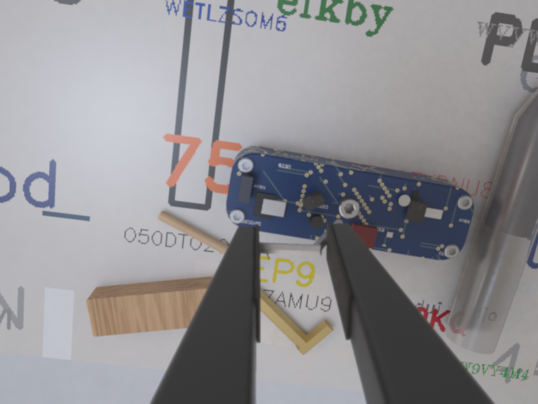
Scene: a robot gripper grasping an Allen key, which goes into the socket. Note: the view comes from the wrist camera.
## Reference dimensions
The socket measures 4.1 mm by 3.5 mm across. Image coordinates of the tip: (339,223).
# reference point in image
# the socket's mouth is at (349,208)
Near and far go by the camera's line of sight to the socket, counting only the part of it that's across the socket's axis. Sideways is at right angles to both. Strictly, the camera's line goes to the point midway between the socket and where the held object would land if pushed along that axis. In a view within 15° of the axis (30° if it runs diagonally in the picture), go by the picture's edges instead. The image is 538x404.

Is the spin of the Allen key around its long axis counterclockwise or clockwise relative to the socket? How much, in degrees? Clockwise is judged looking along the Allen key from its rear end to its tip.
Unclear from this view: probably between 0° and 29° counterclockwise. I'd look again from closer, or from another side.
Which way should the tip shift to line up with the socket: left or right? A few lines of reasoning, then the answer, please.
Tip at (339,223), socket at (349,208)
Gap along the axis ≈ 9.9 mm
Pushed straight in, it lands at (335,216)
Its miss has a component of 16.4 px left
Scale that way ≈ 2.45 px/mm
Offset = 16.4 / 2.45 = 6.7 mm
Answer: right
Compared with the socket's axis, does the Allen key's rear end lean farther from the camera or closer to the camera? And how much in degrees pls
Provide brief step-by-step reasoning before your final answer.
Tip at (339,223)
50 mm back along its center line: (315,250)
If it were straight, that would be at (364,270)
The difference has a component of 39.5 px closer to the camera
At about 3.12 px/mm, that's 39.5 / 3.12 = 12.7 mm
Its rear end leans asin(12.7 / 50) = 15° that way, so its tip points farther from the camera
Answer: closer, 15°
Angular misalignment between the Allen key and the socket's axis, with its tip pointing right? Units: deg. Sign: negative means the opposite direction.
11
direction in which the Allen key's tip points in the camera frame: [0.27, -0.12, 0.96]
